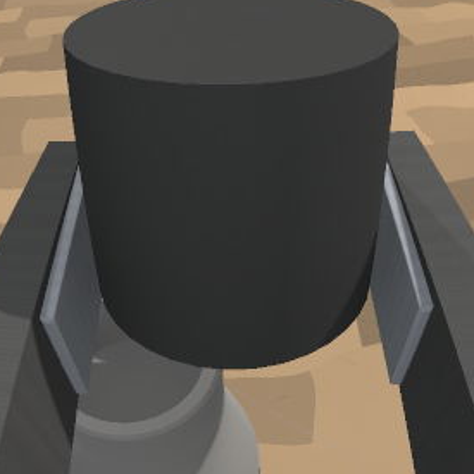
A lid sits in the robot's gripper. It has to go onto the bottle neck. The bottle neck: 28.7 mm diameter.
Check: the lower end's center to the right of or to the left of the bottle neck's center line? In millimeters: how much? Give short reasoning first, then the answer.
Lower end at [234, 269], bottle neck at [126, 355]
Gap along the axis ≈ 19.8 mm
Pushed straight on, it lands at [237, 352]
Its miss has a component of 109.9 px to the right
Scale that way ≈ 6.67 px/mm
Offset = 109.9 / 6.67 = 16.5 mm
Answer: Right, 16.5 mm
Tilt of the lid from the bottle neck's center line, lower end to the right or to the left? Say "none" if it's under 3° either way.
none
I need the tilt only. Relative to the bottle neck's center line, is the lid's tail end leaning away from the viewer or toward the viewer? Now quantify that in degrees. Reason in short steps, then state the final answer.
If it were straight, the lid would be seen about 40° from end-on
It's seen about 50° from end-on
Its tail end leans 50 - 40 = 10° away from the viewer, so its lower end points toward the viewer
Answer: Away, 10°
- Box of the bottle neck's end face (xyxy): [39, 286, 217, 435]
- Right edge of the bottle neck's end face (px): [216, 342]
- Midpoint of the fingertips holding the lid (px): [232, 178]
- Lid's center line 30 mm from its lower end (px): [230, 40]
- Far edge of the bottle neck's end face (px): [121, 287]
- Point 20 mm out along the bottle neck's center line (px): [103, 272]
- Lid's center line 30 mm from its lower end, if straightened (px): [228, 61]
